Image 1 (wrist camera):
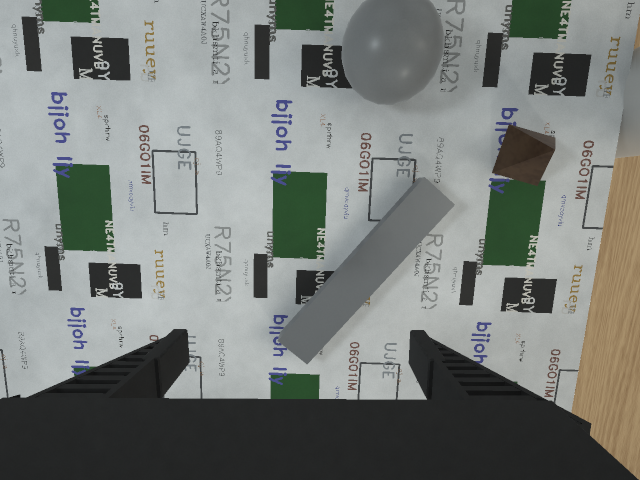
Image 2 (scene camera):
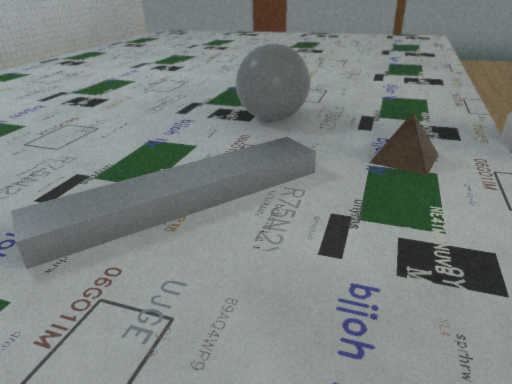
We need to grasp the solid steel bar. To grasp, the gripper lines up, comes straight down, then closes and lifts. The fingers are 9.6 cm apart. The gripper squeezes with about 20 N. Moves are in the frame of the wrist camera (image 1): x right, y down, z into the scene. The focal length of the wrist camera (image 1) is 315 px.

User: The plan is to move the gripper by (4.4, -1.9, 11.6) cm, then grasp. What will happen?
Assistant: It slips out of the fingers as they lift.

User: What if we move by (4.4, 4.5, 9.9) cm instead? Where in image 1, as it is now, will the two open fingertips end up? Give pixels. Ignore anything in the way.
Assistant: (302, 361) and (431, 362)

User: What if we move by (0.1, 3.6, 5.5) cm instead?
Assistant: (227, 374) and (385, 375)

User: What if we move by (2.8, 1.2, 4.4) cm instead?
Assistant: (270, 341) and (437, 342)

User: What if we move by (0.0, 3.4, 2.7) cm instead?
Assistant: (210, 393) and (394, 394)

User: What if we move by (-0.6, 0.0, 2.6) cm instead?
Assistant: (198, 329) and (383, 330)

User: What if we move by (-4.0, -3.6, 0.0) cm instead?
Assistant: (96, 263) and (316, 263)

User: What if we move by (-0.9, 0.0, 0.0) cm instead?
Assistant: (168, 346) and (388, 347)

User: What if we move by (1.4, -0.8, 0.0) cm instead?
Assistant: (222, 328) and (442, 329)
